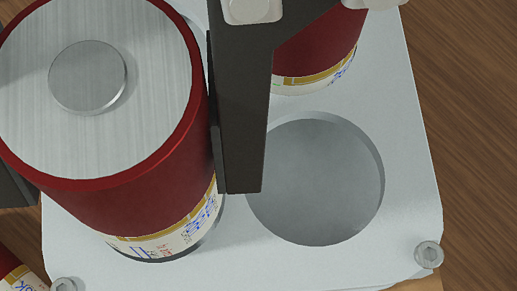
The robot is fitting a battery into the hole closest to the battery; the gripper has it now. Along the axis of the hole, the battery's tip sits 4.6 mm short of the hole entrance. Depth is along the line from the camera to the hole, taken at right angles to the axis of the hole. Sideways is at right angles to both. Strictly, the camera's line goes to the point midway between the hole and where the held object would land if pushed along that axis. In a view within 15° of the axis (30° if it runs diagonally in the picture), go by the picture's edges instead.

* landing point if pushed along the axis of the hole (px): (156, 193)
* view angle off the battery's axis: 17.3 deg
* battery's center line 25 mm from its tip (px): (134, 156)
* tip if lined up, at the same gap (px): (153, 188)
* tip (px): (153, 188)
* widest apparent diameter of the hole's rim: 138 px
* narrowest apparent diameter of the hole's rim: 132 px
